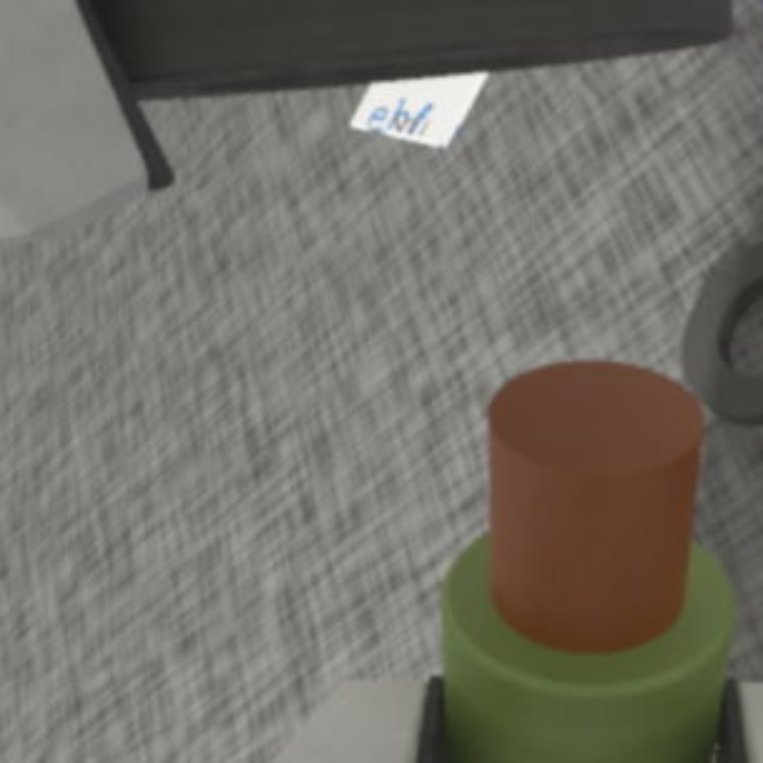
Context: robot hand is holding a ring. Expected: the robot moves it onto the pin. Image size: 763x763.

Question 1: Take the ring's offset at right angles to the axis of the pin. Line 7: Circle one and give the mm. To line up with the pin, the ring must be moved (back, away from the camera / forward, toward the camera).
Forward, toward the camera, 4.5 mm
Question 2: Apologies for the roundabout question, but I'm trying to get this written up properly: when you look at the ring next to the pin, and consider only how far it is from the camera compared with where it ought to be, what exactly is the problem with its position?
It's too far from the camera
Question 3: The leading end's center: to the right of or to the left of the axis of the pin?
Left
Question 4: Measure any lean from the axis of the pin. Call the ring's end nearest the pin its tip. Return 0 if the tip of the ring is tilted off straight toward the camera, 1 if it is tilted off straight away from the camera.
0
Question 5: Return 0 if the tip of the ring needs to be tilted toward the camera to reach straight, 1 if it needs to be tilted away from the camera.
1
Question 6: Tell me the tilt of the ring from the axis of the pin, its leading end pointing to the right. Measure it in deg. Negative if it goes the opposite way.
+5.5
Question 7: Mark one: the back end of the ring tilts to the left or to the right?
left
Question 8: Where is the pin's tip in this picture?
[596, 413]
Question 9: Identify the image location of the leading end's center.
[390, 72]
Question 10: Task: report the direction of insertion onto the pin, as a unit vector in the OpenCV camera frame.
[-0.02, 0.77, 0.64]
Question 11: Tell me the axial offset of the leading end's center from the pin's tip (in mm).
20.8 mm
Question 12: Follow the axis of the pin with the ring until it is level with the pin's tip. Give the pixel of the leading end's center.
[408, 379]
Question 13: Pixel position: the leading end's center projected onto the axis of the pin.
[611, 100]
